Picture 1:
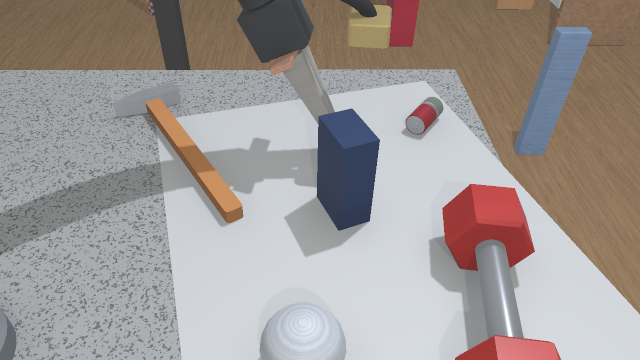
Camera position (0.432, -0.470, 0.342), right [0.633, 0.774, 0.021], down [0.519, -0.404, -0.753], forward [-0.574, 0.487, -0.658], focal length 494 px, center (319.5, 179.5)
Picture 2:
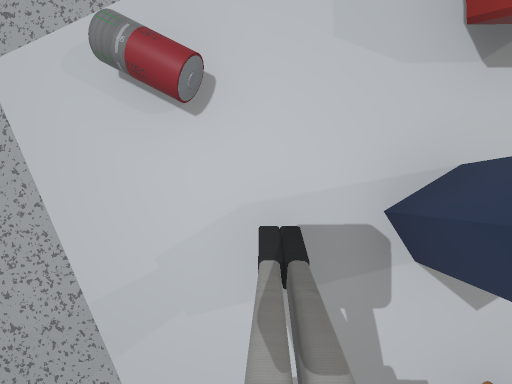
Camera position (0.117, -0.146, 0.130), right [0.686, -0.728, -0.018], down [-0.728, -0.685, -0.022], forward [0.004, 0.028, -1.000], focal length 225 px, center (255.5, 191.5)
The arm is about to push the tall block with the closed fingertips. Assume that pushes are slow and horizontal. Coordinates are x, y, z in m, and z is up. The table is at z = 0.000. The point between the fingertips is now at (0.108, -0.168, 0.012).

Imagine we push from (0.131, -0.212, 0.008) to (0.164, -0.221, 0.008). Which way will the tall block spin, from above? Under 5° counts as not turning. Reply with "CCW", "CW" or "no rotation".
no rotation

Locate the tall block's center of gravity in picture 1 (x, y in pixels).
(345, 170)
